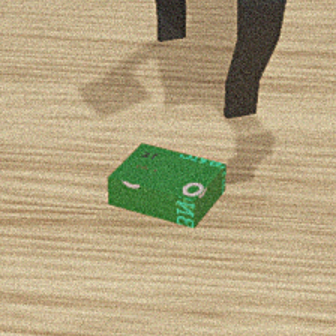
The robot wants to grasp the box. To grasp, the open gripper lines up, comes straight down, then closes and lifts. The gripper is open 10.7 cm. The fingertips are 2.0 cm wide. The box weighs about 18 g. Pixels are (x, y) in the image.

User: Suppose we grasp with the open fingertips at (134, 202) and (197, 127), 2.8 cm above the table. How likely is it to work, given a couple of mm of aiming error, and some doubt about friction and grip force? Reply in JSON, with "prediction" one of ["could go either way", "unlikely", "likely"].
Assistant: {"prediction": "unlikely"}
